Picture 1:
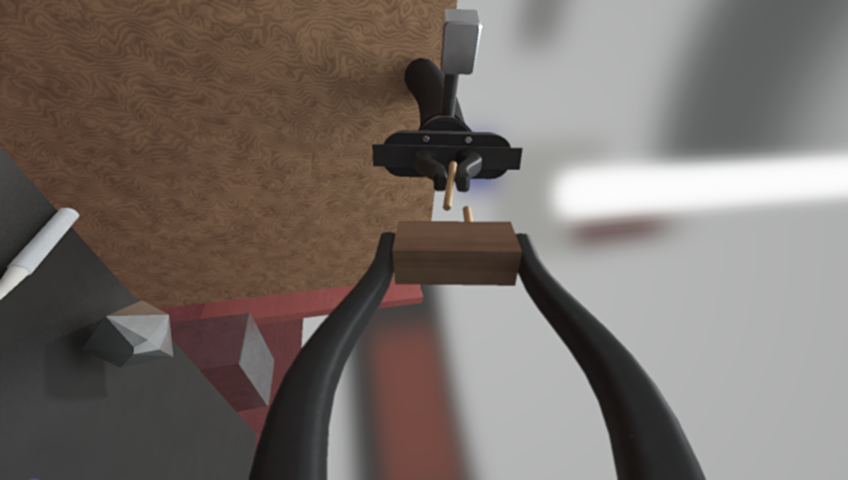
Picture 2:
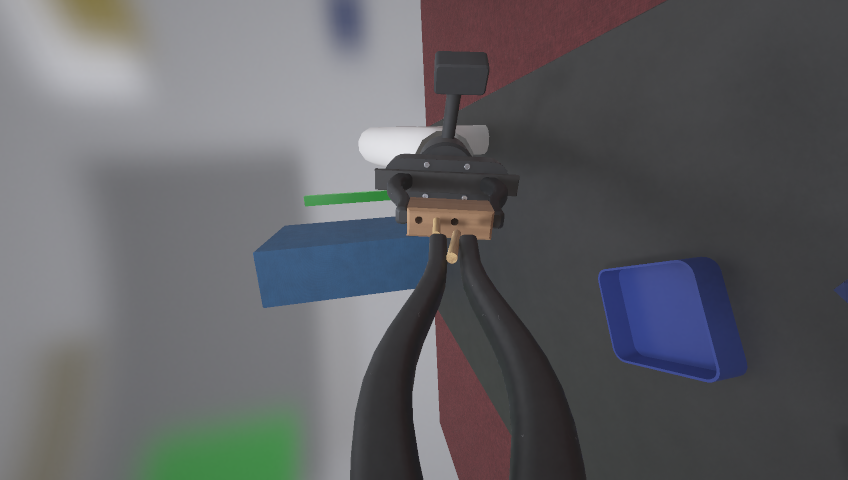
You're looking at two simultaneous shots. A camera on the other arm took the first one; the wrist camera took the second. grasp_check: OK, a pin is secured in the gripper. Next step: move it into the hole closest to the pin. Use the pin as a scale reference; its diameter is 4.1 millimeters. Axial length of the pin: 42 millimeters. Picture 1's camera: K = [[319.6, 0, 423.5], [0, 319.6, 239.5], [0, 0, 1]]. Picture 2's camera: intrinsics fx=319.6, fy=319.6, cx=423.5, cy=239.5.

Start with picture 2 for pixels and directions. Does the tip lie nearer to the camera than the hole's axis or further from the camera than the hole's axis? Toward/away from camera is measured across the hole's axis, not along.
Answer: Nearer
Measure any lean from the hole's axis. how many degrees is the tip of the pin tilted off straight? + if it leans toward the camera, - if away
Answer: -10°
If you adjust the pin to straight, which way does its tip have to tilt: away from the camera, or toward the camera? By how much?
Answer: Toward the camera, 10 degrees
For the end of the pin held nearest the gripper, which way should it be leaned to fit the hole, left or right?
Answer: right
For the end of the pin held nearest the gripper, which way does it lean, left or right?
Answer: left
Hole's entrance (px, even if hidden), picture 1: [447, 232]
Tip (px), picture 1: [446, 207]
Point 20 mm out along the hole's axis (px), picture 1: [446, 210]
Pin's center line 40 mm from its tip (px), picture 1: [452, 166]
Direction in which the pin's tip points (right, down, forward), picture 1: [-0.14, 0.68, -0.72]
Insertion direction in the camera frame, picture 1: [-0.04, 0.56, -0.83]
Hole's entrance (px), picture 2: [454, 221]
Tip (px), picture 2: [456, 233]
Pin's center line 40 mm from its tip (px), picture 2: [452, 256]
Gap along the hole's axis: 20.9 mm
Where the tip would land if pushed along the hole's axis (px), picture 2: [454, 219]
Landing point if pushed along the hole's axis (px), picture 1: [447, 229]
